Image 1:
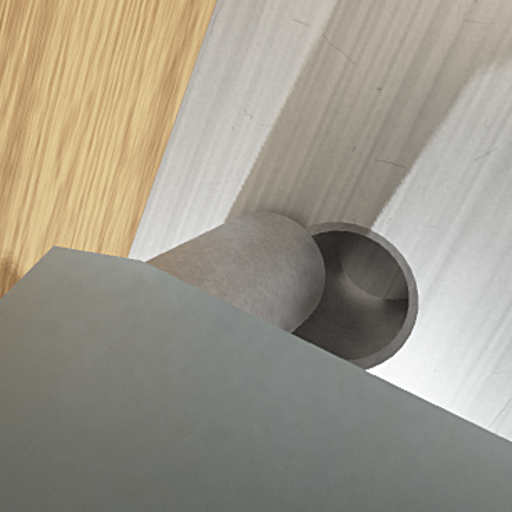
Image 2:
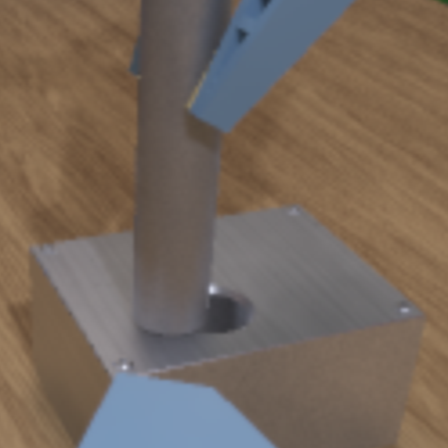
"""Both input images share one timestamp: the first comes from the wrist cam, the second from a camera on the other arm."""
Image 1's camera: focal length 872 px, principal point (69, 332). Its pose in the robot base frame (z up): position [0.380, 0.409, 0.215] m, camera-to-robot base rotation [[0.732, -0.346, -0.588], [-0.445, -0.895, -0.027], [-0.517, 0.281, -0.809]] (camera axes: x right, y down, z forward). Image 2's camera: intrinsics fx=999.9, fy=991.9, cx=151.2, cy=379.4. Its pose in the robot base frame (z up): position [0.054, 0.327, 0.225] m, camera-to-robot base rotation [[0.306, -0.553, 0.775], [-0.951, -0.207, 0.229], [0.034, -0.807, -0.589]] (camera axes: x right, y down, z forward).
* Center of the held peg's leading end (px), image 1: (263, 273)
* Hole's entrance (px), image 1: (335, 299)
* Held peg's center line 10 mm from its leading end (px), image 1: (244, 285)
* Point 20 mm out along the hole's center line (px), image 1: (304, 328)
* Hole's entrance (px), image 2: (209, 308)
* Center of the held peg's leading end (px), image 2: (170, 314)
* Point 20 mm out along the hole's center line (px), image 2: (213, 254)
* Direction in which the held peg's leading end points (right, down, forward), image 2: [-0.03, 0.81, 0.59]
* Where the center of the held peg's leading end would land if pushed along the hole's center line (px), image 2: (169, 318)
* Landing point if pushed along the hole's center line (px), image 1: (265, 271)
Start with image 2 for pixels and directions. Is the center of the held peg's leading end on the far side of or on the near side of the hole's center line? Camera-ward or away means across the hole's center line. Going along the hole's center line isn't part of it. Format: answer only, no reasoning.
Near side
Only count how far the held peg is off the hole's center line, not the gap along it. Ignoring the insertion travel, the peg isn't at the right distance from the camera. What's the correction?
Move it farther from the camera.
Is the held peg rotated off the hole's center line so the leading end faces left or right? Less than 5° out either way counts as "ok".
ok
